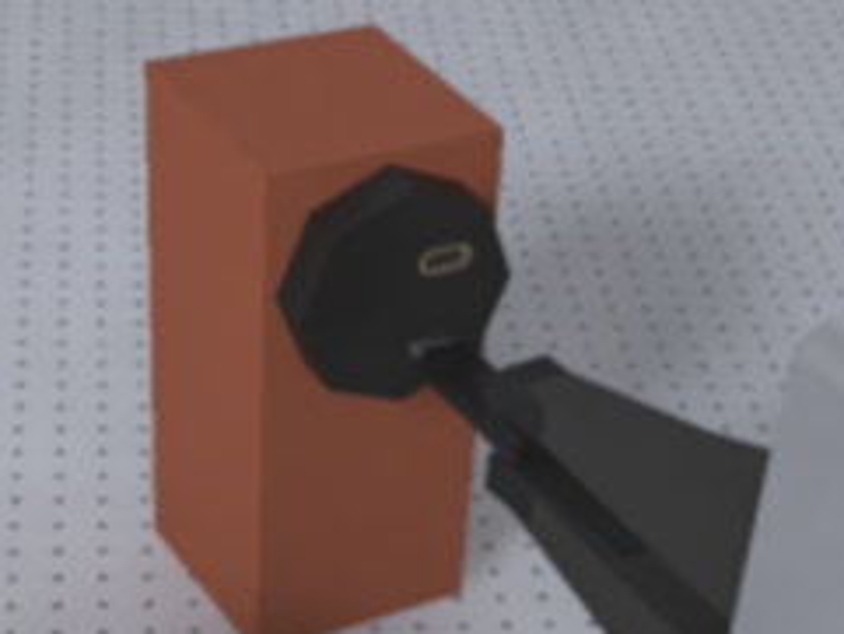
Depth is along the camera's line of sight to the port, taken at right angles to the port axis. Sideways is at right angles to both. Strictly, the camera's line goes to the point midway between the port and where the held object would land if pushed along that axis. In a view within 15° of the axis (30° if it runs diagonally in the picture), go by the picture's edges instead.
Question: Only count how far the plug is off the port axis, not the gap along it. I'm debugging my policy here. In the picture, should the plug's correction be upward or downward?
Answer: Upward
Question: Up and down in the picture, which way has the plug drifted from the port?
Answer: Down
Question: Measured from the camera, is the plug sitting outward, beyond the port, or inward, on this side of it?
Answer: Outward
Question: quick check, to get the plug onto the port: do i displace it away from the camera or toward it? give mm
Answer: toward the camera, 7 mm
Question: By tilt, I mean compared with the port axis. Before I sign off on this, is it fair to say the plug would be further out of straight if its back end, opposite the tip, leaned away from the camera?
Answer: No
